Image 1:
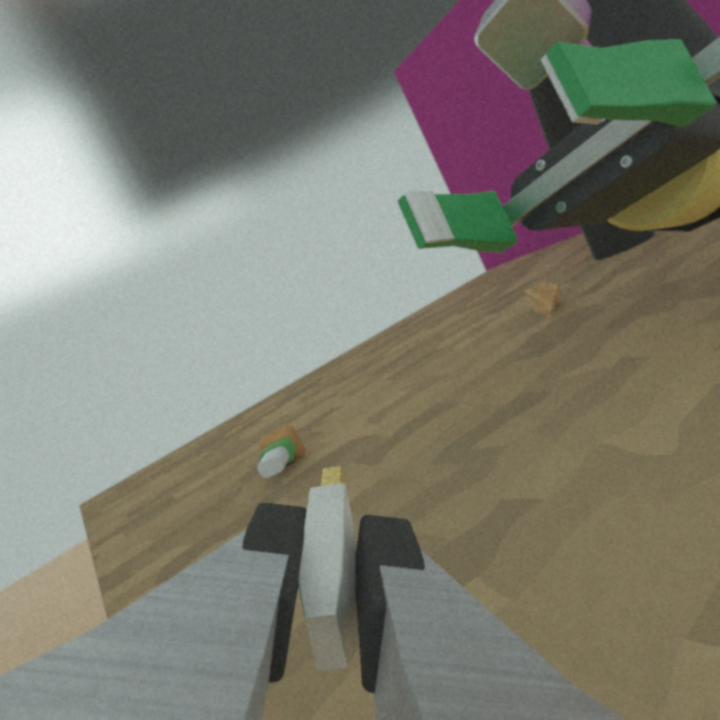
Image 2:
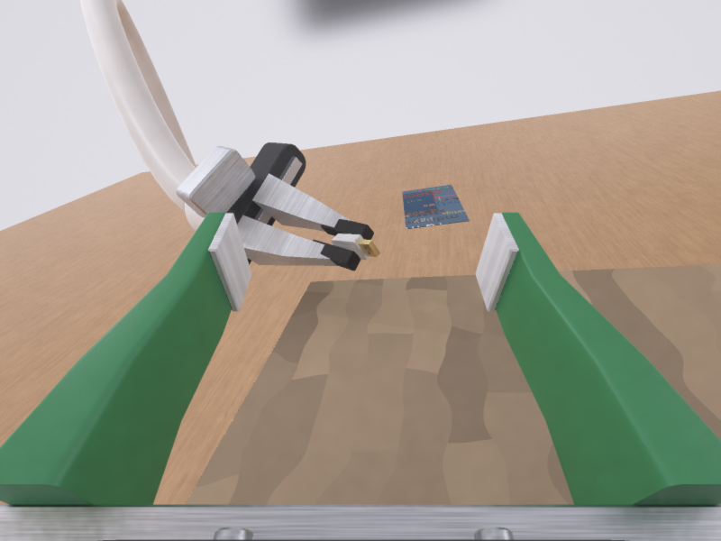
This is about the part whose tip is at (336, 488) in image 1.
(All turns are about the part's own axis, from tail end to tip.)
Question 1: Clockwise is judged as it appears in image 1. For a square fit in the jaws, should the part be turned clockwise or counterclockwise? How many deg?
17° clockwise
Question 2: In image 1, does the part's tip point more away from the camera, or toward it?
Away
